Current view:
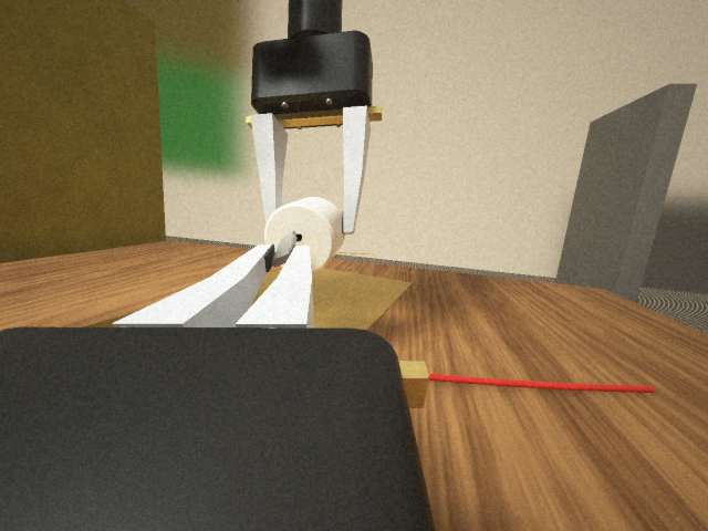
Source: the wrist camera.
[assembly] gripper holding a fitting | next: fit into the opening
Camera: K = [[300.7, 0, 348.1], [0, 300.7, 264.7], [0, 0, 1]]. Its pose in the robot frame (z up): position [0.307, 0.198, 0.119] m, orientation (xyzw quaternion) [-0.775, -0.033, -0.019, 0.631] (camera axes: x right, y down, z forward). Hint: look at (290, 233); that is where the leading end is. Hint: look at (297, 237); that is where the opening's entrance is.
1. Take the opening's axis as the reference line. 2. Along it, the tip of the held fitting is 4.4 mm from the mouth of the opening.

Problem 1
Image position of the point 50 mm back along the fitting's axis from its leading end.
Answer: (282, 257)

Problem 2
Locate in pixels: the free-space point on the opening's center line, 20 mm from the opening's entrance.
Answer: (286, 244)

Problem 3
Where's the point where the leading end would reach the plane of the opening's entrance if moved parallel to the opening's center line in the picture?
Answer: (293, 232)

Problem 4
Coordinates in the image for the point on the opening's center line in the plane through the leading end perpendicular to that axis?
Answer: (295, 238)

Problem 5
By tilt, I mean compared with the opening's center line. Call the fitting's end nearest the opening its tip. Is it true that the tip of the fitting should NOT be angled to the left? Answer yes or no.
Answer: yes

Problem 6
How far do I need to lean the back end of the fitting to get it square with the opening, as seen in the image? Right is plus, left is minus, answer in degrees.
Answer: -16°

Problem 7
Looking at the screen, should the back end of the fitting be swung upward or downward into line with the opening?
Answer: upward

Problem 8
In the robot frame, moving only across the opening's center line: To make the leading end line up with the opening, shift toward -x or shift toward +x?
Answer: +x

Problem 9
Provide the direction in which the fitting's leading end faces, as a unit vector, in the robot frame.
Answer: [-0.13, 0.98, 0.14]

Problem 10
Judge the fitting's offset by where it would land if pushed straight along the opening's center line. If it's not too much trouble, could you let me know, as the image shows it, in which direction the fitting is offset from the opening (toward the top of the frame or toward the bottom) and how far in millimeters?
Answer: Toward the top of the frame, 3.1 mm

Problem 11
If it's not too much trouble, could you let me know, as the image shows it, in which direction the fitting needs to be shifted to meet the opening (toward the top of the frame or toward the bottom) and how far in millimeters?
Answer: Toward the bottom of the frame, 3.1 mm

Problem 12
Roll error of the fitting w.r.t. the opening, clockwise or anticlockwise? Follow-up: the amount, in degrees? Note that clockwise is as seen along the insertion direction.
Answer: Hard to tell from this view: probably between 0° and 30° anticlockwise. I'd look again from closer, or from another side.

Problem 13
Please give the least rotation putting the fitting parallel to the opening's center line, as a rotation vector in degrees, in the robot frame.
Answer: [-1, 2, -16]

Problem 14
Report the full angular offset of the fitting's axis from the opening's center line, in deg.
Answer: 16°
